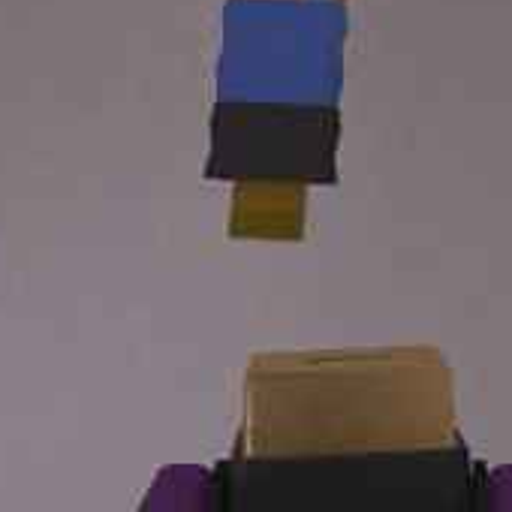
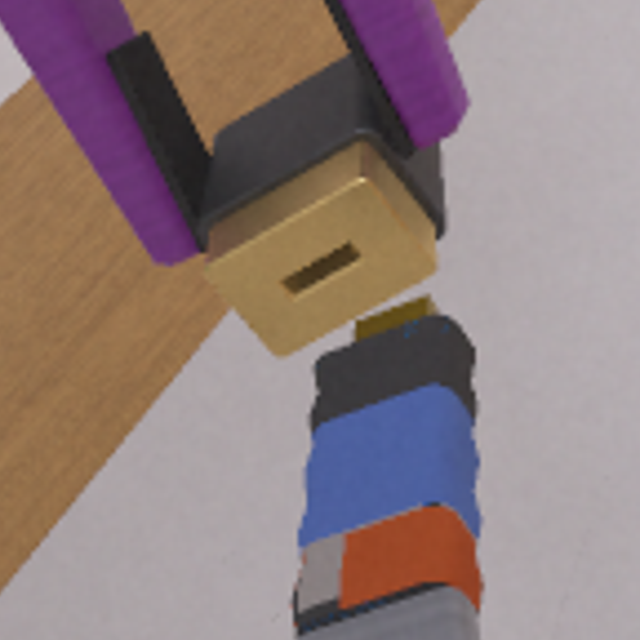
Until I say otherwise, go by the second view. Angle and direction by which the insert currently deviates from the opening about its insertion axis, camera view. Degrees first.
6.8° clockwise
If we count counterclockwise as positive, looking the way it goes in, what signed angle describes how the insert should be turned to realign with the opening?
6.8°
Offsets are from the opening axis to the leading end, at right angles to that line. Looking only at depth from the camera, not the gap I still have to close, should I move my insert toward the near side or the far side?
Toward the far side.
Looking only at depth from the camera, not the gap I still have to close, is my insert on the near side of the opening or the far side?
It's on the near side.
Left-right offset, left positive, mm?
-8.8 mm
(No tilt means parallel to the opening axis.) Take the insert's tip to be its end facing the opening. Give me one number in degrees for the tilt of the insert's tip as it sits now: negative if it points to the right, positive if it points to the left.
-2.2°
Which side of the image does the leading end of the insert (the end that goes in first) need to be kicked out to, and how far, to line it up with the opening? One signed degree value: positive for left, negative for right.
2.2°
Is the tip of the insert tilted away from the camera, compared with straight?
No
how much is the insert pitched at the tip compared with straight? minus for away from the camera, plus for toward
+5.1°
